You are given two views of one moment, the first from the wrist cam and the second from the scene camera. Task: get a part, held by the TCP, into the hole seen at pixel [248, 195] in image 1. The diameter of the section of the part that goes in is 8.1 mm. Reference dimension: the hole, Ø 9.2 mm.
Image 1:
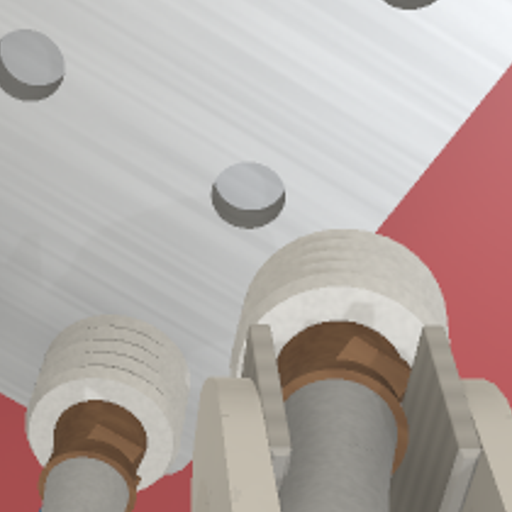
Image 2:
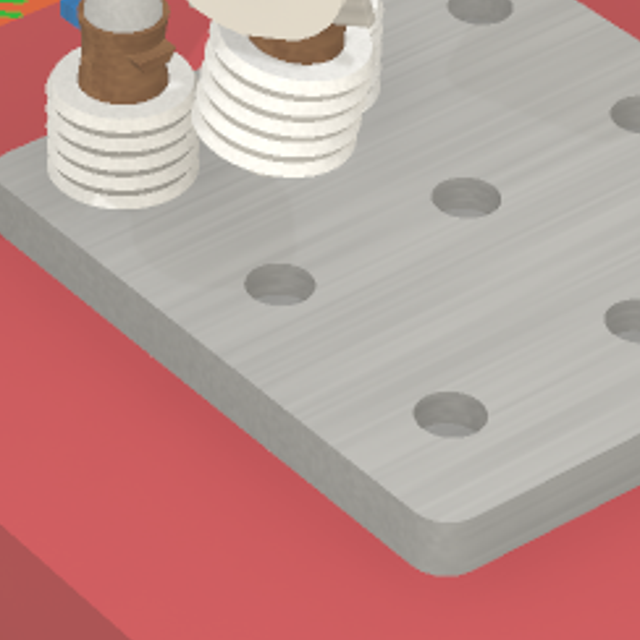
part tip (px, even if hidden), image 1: (343, 306)
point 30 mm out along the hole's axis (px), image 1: (230, 320)
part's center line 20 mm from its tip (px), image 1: (338, 384)
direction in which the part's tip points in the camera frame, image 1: [0.21, -0.40, 0.89]
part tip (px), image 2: (266, 157)
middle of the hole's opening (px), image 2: (280, 284)
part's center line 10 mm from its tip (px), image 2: (281, 94)
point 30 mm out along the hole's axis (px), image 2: (285, 95)
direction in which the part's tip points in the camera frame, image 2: [-0.10, 0.79, 0.60]
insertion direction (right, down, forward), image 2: [0.06, 0.82, 0.57]
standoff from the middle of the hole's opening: 29 mm
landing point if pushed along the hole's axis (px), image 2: (261, 339)
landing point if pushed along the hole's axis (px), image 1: (345, 186)
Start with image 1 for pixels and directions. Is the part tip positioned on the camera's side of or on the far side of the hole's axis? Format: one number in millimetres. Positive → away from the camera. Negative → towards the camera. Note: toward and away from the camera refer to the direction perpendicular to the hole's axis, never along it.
-2
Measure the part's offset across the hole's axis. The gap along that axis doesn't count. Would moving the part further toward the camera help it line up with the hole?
No
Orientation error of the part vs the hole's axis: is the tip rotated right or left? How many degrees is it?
2° right
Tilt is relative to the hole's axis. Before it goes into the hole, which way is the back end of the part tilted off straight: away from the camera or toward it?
The back end is tilted 9° toward the camera.
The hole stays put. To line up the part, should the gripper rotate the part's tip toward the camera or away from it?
Rotate the tip 9° toward the camera.
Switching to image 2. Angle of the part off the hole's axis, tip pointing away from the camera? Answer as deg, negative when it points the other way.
2
